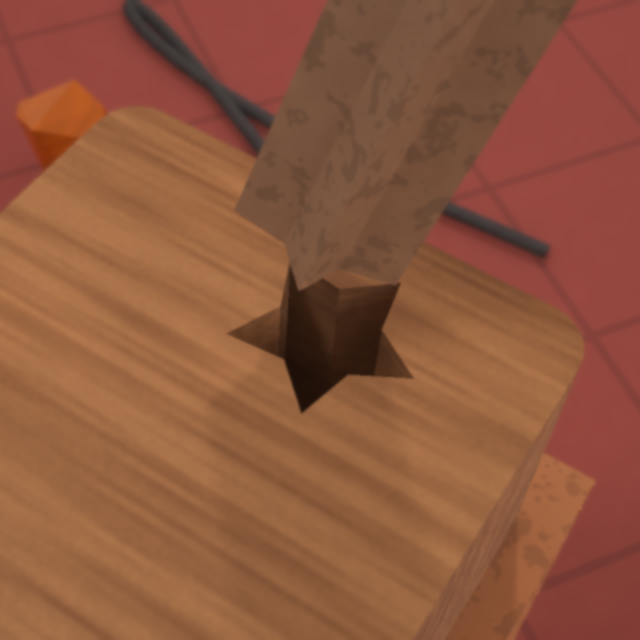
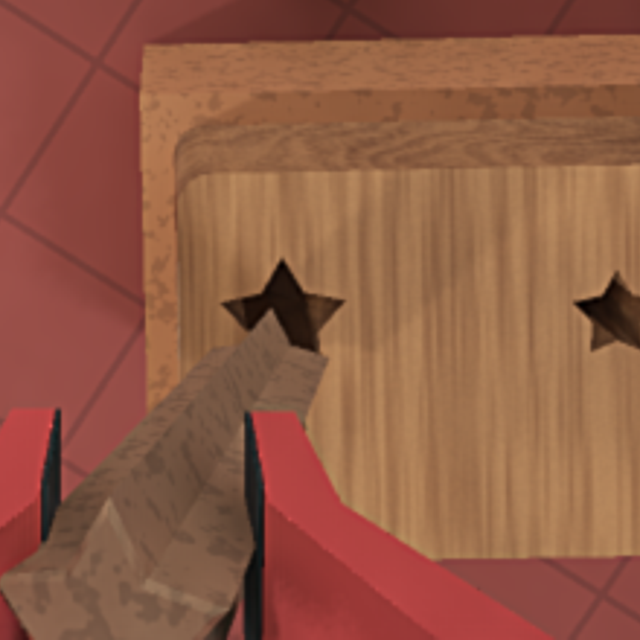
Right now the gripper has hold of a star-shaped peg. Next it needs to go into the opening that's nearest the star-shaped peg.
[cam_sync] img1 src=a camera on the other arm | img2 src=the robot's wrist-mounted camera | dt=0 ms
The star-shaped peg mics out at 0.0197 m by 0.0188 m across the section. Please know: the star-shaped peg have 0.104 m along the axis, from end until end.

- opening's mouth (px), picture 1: [326, 331]
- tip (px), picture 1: [320, 233]
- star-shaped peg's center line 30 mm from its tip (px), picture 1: [432, 23]
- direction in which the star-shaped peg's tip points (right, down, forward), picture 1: [-0.31, 0.60, 0.73]
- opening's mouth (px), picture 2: [283, 321]
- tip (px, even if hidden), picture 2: [270, 372]
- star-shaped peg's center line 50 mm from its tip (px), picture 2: [220, 452]
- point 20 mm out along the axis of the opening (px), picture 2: [297, 369]
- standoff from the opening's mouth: 12 mm
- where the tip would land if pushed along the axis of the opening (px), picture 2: [263, 343]
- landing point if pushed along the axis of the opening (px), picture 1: [314, 296]
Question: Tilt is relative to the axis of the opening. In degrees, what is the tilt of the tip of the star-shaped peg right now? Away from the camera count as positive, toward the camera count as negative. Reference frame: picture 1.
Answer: -5.6°
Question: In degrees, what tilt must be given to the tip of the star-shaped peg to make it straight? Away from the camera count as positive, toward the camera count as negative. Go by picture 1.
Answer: +5.6°
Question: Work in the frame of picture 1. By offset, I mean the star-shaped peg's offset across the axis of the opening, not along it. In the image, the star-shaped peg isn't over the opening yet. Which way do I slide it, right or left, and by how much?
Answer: Right, 2 mm
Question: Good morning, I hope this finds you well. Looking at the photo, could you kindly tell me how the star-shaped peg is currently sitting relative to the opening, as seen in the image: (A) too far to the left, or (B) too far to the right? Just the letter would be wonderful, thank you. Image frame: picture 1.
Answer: A
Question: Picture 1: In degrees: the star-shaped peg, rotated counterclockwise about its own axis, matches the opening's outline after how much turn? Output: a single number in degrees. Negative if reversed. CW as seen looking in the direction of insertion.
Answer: +1.8
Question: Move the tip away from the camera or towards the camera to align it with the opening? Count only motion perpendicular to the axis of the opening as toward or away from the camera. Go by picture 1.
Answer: towards
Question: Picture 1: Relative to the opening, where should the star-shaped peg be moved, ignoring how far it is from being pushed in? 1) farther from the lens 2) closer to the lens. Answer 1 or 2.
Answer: 2
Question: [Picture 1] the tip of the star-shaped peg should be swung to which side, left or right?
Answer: right
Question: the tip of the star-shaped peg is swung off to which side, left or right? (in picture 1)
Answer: left
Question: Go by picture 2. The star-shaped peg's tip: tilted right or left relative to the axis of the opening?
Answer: right
